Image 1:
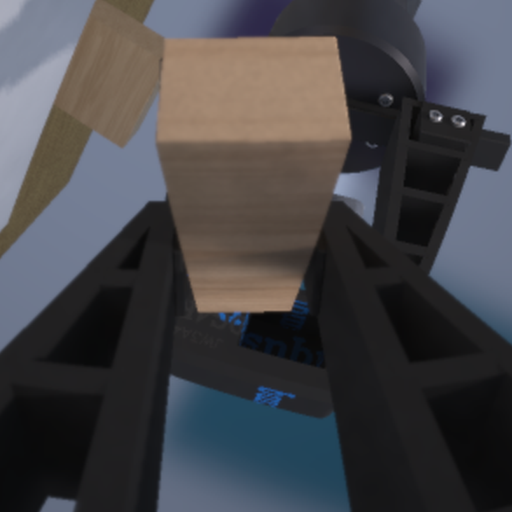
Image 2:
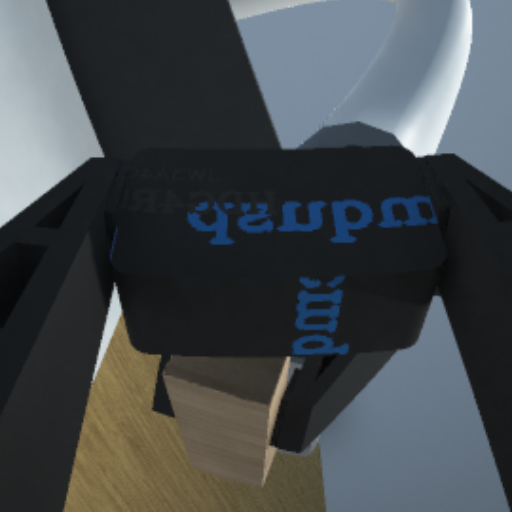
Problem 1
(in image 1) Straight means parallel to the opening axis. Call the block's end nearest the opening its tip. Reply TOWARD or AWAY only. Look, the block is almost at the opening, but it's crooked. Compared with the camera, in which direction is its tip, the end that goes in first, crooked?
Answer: AWAY
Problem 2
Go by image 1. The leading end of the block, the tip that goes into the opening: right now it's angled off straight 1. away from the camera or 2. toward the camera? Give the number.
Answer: 1
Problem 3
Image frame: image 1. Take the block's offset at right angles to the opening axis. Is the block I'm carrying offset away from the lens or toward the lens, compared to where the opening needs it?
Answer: It's offset away from the lens.
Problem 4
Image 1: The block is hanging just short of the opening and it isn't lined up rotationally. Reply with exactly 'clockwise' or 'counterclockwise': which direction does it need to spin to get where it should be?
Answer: clockwise
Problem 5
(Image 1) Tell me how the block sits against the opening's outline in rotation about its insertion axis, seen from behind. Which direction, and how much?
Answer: Counterclockwise, 18 degrees
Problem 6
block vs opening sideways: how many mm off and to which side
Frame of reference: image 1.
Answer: 11 mm, left
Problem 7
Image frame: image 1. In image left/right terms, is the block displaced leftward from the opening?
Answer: Yes
